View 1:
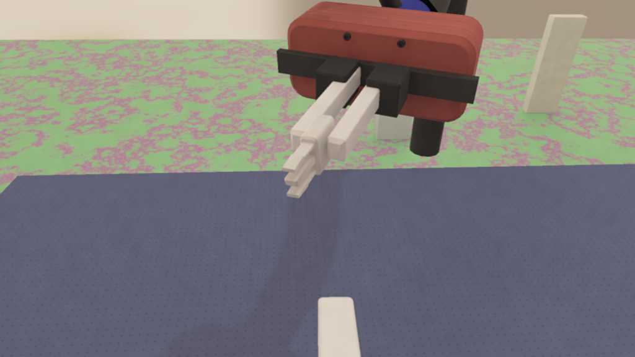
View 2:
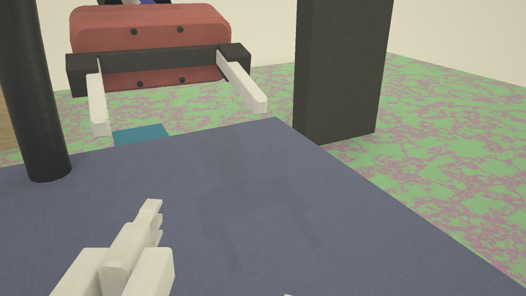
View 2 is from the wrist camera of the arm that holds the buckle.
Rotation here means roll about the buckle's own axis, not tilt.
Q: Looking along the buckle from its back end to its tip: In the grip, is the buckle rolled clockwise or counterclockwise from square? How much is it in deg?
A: clockwise, 4.7°
